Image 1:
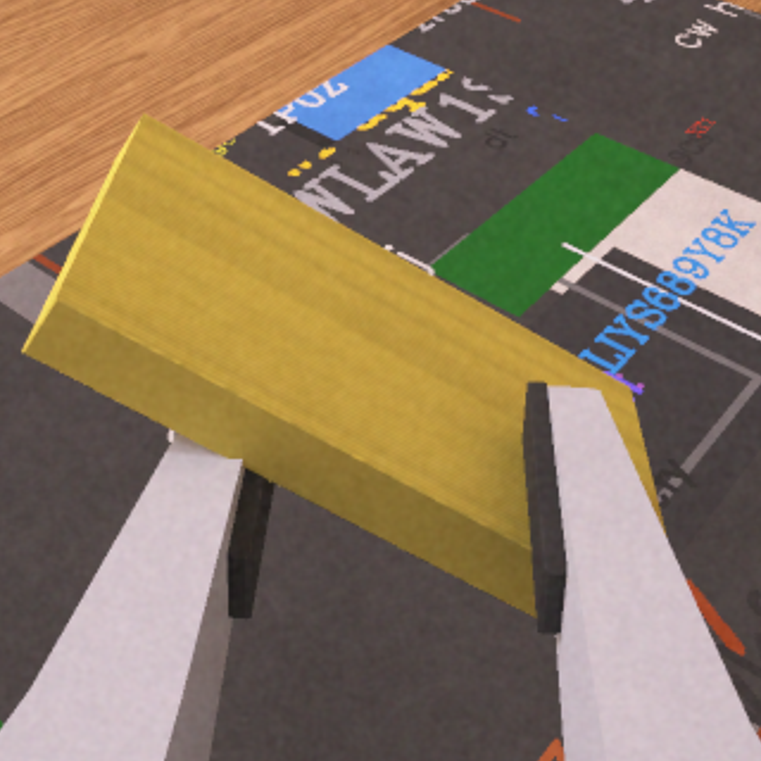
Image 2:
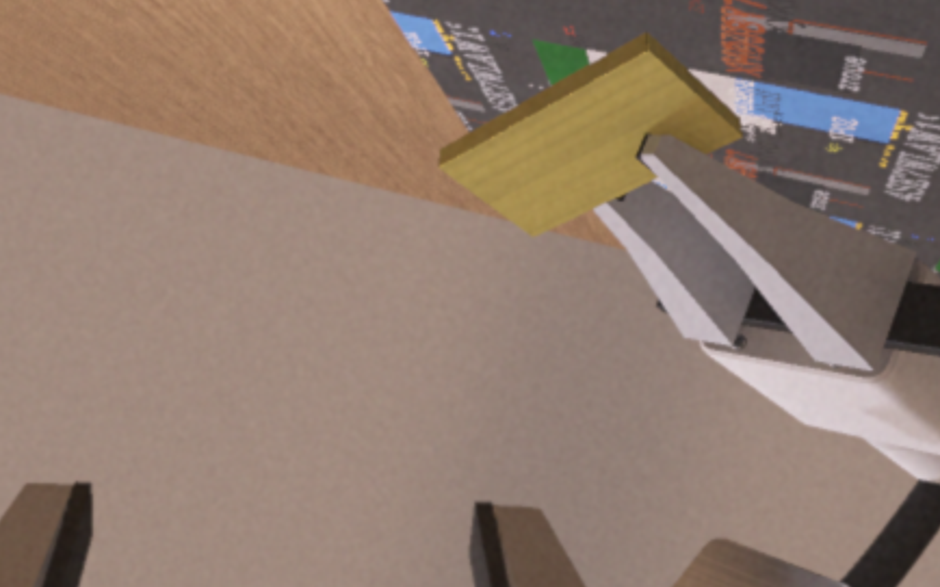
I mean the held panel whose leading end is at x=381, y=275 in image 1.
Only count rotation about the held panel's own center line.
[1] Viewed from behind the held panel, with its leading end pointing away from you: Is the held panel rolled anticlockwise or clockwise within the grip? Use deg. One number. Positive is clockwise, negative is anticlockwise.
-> +30
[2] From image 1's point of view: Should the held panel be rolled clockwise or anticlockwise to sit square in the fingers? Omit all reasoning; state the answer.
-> anticlockwise
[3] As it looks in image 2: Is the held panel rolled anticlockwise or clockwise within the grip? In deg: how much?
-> anticlockwise, 30 deg
